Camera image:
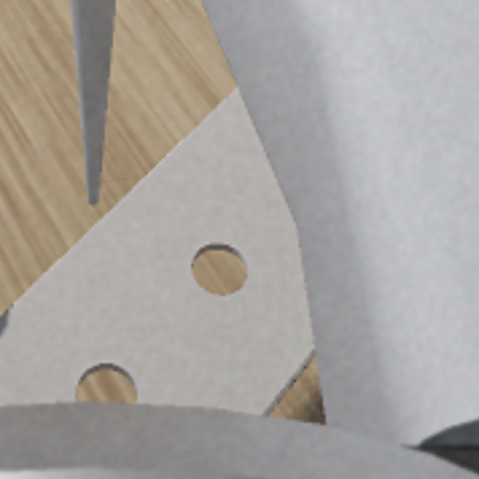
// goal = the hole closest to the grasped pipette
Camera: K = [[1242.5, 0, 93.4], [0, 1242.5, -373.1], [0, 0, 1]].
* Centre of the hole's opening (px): (106, 393)
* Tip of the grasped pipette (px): (93, 200)
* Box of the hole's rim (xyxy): [75, 363, 137, 425]
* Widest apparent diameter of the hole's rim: 63 px
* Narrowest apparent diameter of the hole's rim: 61 px
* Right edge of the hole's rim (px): (137, 394)
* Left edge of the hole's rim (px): (75, 393)
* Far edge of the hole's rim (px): (106, 363)
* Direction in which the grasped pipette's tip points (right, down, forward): [0.00, 0.88, 0.47]
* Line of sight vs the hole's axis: 30 degrees
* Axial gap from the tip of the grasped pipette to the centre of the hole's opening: 38 mm
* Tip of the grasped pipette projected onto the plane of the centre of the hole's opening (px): (93, 373)
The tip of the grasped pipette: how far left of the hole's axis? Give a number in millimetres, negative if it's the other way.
2
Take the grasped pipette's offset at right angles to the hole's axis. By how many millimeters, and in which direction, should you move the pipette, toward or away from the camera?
3 mm toward the camera
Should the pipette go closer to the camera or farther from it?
Closer
